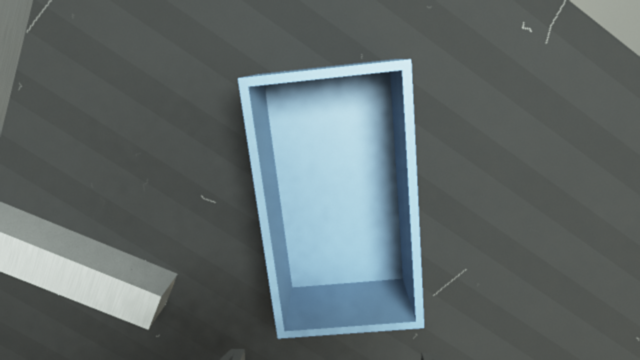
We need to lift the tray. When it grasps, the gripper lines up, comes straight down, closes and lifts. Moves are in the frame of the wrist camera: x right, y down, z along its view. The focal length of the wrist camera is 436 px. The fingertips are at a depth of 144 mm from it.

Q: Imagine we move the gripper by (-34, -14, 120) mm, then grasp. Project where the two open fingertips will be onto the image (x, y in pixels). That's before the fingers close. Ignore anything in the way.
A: (223, 254) and (318, 255)

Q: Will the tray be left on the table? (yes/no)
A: no

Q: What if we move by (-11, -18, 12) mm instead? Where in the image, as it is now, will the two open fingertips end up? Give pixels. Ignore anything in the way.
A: (220, 294) and (382, 297)

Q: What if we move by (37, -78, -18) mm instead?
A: (362, 114) and (566, 114)

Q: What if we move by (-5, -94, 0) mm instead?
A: (228, 74) and (404, 74)

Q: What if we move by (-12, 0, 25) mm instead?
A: (226, 329) and (375, 332)

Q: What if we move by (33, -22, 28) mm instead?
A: (339, 273) and (487, 275)

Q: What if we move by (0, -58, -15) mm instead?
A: (236, 183) and (432, 184)

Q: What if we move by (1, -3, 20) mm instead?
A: (255, 327) and (410, 330)
